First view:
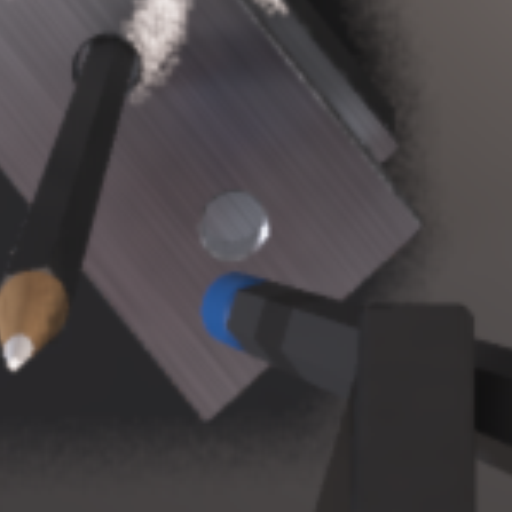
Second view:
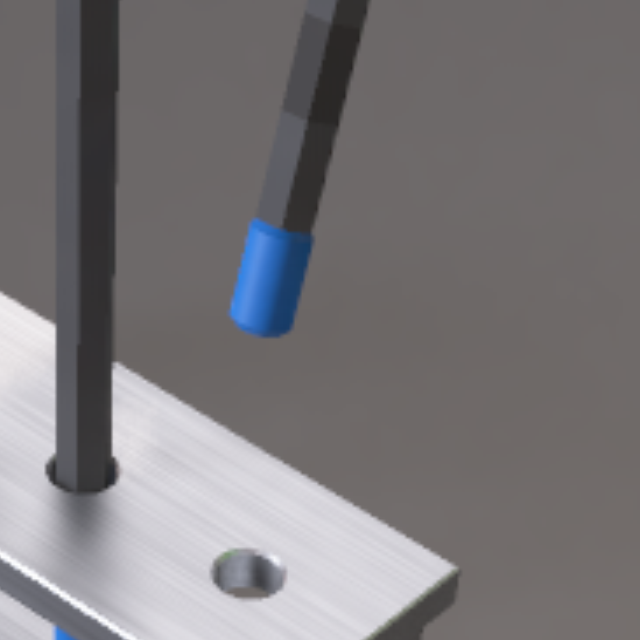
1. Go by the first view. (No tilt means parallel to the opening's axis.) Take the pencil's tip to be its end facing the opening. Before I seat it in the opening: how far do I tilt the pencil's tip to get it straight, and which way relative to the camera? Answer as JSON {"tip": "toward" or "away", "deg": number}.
{"tip": "toward", "deg": 16}

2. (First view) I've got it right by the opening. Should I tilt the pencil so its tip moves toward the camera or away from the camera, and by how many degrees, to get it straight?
Tip toward the camera, 16°

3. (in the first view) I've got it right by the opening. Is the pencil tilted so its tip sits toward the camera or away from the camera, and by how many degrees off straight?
Tip away from the camera, 16°

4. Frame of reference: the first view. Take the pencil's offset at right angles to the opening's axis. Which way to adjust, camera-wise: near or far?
Far.

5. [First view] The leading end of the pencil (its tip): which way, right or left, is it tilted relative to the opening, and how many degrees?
Left, 14°

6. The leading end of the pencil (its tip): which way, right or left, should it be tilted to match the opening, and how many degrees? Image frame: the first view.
Right, 14°

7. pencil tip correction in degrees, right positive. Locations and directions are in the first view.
14
